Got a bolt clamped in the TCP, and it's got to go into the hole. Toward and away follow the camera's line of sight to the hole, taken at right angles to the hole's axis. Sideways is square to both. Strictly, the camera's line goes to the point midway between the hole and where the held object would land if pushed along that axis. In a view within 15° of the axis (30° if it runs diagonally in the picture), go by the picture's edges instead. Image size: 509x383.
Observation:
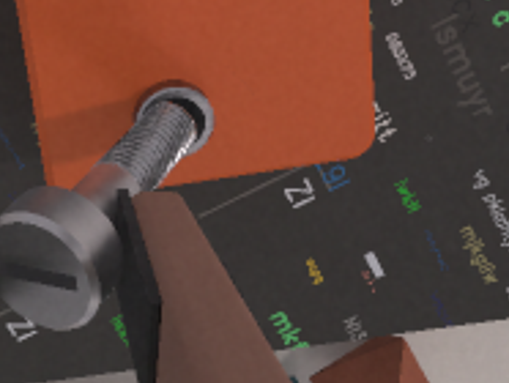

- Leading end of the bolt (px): (171, 126)
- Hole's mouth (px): (175, 124)
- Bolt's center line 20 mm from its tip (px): (109, 194)
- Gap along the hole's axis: 2 mm
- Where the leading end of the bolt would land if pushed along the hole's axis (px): (168, 120)
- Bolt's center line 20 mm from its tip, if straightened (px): (201, 194)
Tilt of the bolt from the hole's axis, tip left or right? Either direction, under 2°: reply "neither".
Right
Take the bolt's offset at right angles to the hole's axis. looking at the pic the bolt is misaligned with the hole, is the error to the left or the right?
to the left
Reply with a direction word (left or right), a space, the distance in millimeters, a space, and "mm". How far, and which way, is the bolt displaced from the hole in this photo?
left 1 mm
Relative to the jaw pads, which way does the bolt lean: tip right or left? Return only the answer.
Right
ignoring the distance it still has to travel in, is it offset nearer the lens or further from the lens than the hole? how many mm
nearer the lens, 1 mm
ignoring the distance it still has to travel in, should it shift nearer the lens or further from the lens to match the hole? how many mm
further from the lens, 1 mm
